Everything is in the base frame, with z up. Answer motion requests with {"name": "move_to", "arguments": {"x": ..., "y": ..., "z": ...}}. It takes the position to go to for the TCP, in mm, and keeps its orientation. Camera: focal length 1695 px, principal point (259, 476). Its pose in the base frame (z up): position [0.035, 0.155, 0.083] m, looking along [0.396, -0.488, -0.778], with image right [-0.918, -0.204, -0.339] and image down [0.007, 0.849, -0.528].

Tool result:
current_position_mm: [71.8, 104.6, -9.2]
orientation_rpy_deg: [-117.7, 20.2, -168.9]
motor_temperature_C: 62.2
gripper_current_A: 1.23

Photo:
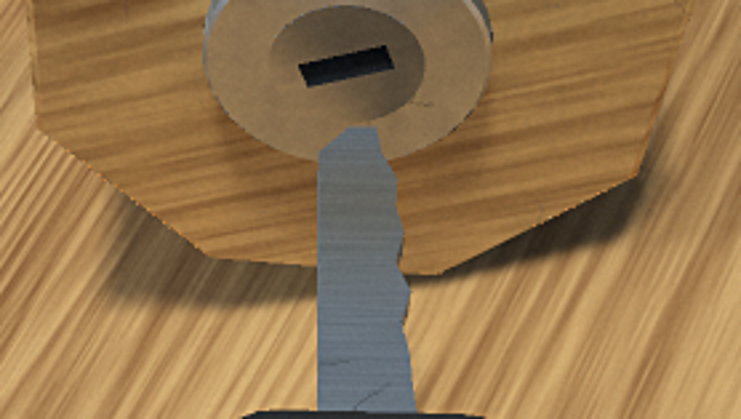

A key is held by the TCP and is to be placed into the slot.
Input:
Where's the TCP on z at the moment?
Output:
-9.2
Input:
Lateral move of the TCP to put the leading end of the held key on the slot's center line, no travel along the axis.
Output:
{"name": "move_to", "arguments": {"x": 73.4, "y": 104.8, "z": -9.1}}
